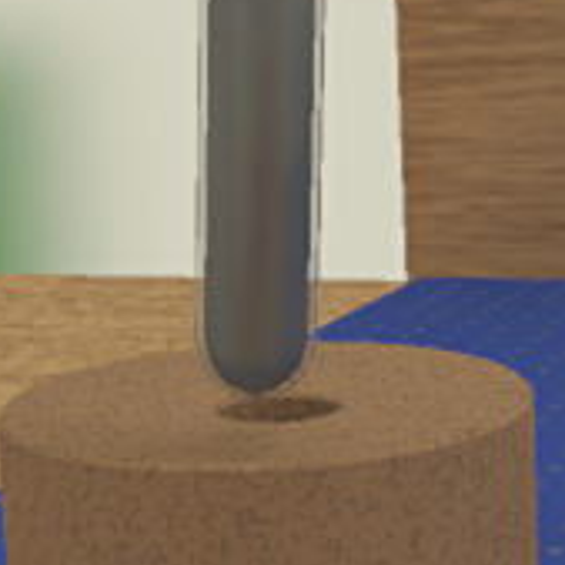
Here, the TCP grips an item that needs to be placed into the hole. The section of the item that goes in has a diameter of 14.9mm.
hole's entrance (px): [278, 406]
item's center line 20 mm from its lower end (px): [257, 235]
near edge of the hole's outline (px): [279, 421]
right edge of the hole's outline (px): [340, 403]
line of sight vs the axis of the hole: 77°
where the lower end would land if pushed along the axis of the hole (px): [257, 446]
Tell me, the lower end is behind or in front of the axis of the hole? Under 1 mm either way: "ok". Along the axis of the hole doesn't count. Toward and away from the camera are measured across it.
in front
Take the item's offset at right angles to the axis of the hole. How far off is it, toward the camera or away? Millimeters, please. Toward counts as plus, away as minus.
+20.8 mm
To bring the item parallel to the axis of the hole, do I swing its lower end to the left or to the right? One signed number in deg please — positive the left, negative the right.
-4
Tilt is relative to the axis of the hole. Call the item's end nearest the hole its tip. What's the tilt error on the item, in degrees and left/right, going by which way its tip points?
4° left
